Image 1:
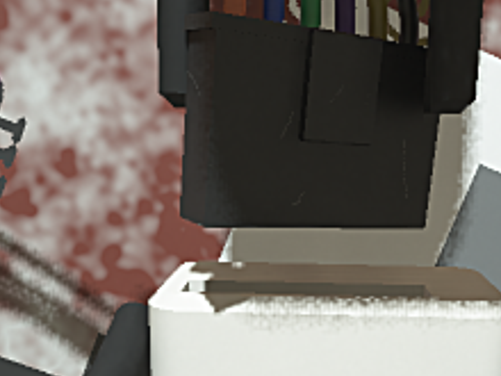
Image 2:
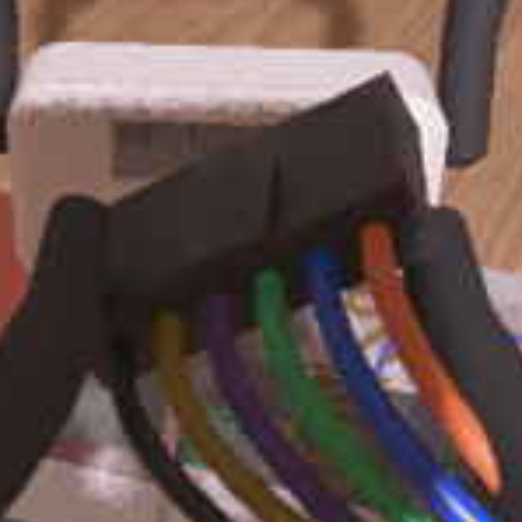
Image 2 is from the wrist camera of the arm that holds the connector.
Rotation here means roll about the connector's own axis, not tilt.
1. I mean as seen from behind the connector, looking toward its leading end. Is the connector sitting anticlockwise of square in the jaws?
Yes
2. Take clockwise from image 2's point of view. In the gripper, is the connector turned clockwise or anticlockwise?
Anticlockwise
